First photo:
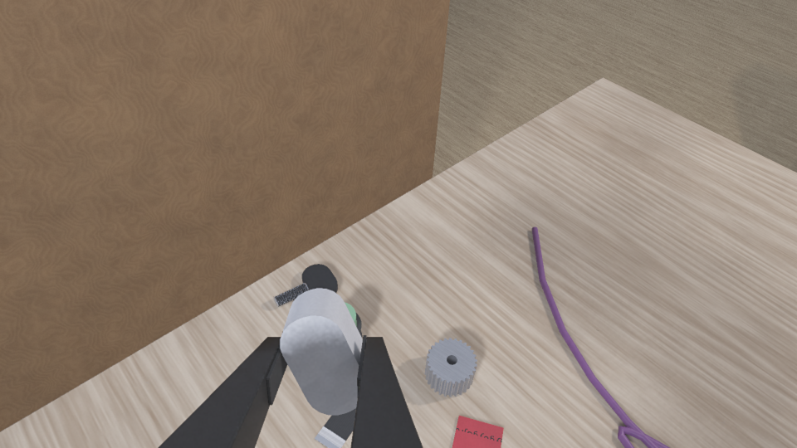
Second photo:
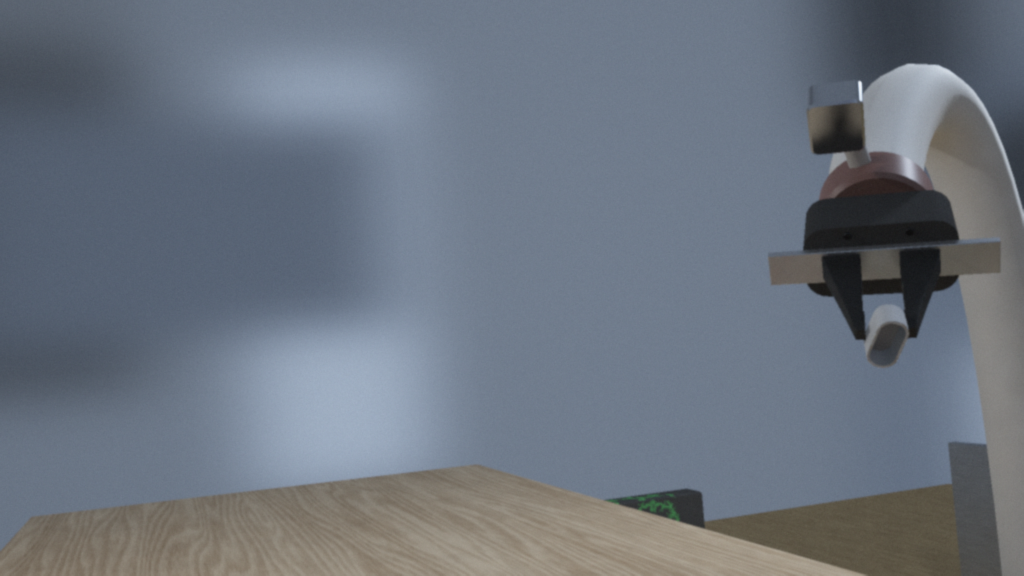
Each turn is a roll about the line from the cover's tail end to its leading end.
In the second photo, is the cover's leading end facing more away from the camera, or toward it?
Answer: toward
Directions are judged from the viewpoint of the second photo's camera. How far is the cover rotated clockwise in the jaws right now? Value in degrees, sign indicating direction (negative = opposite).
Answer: 22
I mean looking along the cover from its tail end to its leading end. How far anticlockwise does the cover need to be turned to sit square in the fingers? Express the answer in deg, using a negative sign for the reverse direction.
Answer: -22
